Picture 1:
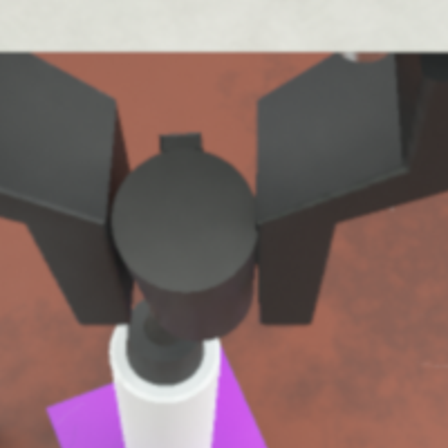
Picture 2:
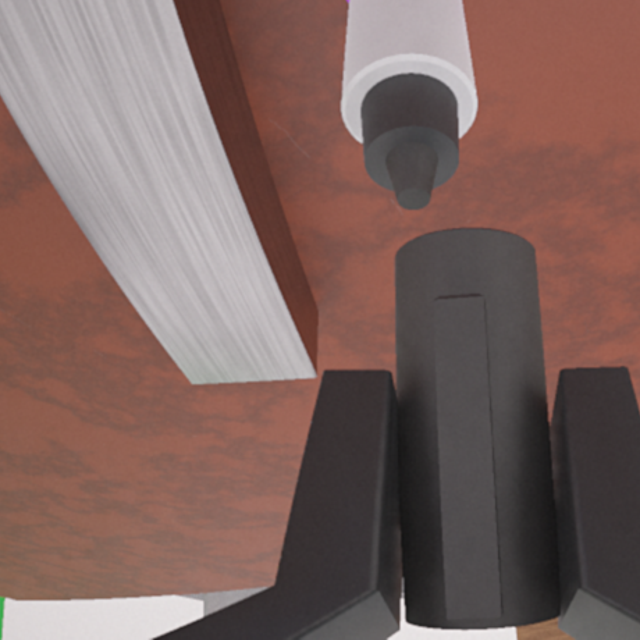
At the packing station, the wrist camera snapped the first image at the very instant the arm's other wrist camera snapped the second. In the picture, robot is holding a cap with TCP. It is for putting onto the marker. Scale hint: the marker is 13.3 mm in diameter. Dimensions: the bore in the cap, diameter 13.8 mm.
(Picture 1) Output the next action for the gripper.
Swing the cap's rear end 3.4° right and 14.7° to the far side, pivoting on its leading end. Shift the cap 5.4 mm left. Then guide it straight on.
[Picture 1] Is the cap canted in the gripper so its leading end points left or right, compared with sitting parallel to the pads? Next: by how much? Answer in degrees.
2.1° left
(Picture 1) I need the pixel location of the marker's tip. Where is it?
(164, 310)
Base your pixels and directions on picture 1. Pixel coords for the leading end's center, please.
(200, 288)
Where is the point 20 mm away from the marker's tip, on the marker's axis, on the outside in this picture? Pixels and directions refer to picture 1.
(161, 249)
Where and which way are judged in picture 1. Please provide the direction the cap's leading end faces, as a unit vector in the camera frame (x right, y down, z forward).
[-0.04, 0.10, 0.99]
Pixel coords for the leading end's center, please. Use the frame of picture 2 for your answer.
(465, 255)
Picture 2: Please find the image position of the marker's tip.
(413, 199)
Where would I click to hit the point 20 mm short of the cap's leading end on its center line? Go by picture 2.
(473, 434)
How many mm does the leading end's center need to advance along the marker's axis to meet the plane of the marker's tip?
8.7 mm
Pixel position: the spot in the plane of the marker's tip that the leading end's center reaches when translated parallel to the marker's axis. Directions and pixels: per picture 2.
(458, 197)
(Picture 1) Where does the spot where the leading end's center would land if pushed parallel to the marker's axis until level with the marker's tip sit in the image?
(199, 313)
